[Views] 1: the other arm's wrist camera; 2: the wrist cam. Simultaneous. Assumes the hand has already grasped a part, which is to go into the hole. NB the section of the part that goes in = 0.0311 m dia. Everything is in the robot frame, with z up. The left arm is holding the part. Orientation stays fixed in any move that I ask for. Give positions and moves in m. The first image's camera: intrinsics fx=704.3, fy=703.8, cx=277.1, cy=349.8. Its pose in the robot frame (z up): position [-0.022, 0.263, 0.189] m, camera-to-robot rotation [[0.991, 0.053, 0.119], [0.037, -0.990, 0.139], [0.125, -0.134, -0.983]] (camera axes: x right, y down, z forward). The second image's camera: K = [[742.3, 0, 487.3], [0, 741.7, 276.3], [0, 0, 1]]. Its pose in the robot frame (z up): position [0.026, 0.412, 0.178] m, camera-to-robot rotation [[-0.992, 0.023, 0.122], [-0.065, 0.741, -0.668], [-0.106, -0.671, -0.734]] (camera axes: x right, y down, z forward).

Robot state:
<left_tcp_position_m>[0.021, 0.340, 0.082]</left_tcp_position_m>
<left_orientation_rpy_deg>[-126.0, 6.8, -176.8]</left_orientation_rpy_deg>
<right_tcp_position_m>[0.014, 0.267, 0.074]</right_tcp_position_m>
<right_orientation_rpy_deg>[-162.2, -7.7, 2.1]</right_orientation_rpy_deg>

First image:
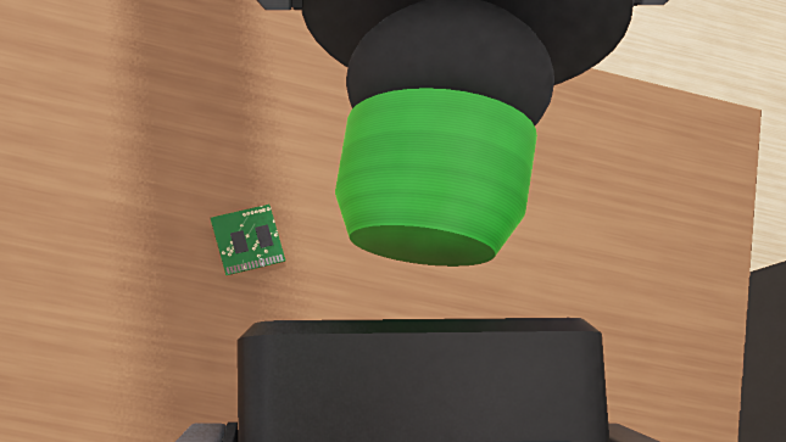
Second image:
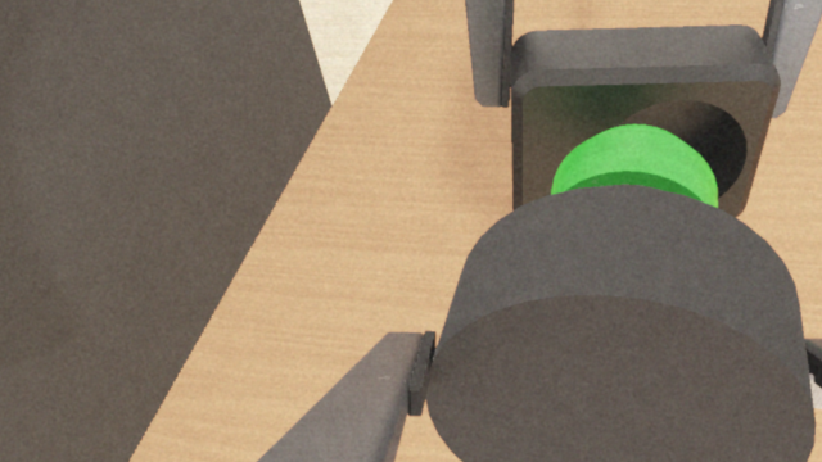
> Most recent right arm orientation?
[-162.2, -7.7, 2.1]
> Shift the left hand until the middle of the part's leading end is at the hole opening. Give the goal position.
[0.012, 0.326, 0.073]
